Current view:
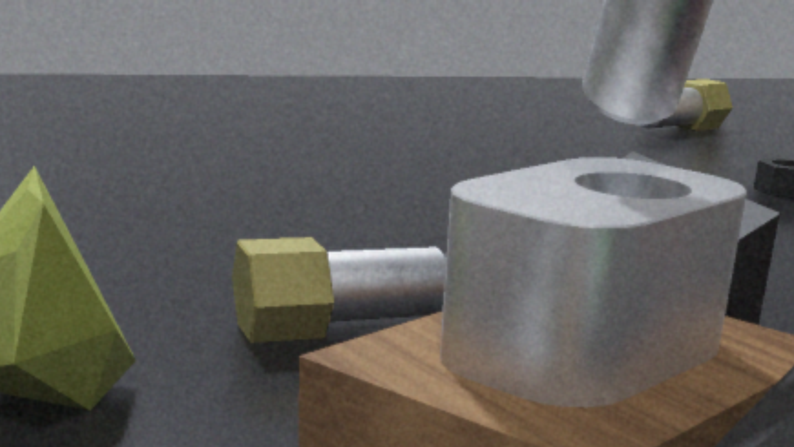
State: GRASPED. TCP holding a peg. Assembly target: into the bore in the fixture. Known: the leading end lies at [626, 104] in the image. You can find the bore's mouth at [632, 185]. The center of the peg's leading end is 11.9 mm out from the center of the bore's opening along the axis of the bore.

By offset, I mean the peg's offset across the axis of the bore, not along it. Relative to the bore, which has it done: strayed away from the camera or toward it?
away

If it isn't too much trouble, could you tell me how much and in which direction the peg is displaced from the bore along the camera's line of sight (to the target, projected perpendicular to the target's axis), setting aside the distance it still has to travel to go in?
4 mm away from the camera

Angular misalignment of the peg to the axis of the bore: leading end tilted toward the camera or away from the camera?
Away

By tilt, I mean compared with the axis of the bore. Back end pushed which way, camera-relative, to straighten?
Away from the camera.

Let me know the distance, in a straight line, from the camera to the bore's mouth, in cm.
21.2 cm

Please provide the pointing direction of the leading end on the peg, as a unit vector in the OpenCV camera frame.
[-0.16, 0.66, 0.74]

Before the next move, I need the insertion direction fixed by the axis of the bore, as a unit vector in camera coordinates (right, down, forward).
[-0.06, 0.88, 0.46]

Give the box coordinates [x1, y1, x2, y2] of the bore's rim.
[574, 172, 691, 198]

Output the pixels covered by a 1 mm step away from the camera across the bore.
1.3

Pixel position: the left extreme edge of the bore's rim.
[574, 179]

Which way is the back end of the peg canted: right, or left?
It's canted right.

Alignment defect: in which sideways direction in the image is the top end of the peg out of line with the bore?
Right

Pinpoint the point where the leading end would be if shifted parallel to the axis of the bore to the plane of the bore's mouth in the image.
[617, 178]

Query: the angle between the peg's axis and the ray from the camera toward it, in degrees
63

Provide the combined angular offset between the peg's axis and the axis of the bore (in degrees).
21
